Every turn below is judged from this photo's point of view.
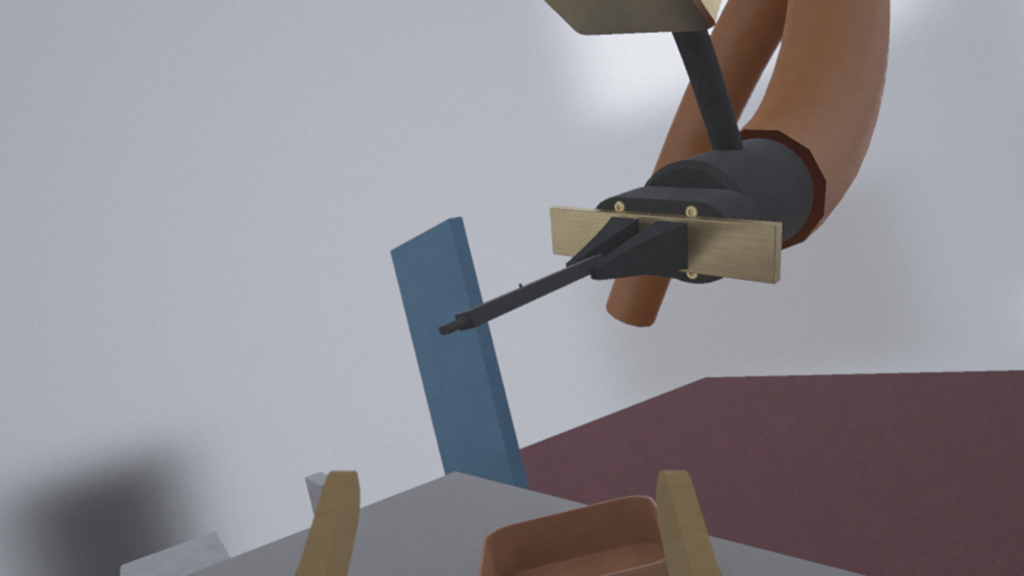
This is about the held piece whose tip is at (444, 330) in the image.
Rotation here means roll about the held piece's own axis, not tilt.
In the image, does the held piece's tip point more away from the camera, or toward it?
Toward

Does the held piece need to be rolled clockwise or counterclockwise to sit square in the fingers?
Clockwise
